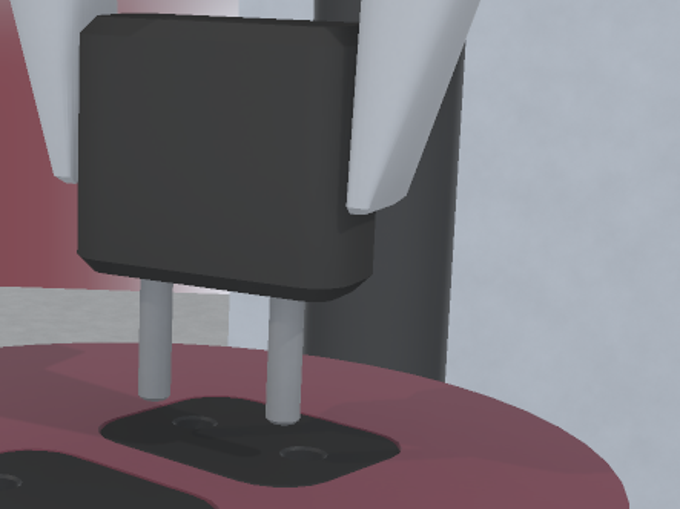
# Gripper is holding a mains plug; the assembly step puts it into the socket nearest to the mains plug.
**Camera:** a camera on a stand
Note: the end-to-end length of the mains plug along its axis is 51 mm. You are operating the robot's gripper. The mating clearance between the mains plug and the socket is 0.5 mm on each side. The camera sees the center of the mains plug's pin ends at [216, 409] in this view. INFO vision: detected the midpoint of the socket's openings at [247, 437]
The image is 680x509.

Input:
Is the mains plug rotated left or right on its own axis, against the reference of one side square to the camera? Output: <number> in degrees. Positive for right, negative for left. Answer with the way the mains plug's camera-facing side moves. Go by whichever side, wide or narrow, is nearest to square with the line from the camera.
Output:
-27

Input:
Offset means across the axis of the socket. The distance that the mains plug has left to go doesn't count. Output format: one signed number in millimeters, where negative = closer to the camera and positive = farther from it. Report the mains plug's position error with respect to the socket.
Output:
-5

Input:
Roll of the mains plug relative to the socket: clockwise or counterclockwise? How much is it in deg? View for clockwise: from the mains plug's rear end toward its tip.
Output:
Counterclockwise, 13 deg
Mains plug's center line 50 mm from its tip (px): [228, 26]
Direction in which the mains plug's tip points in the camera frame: [-0.01, 0.98, 0.21]
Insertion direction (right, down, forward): [-0.01, 0.98, 0.21]

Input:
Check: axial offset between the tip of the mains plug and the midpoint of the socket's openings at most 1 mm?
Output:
No
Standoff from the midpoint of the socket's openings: 5 mm
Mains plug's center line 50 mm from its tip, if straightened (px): [228, 26]
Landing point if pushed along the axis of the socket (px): [215, 448]
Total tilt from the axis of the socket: 0 deg
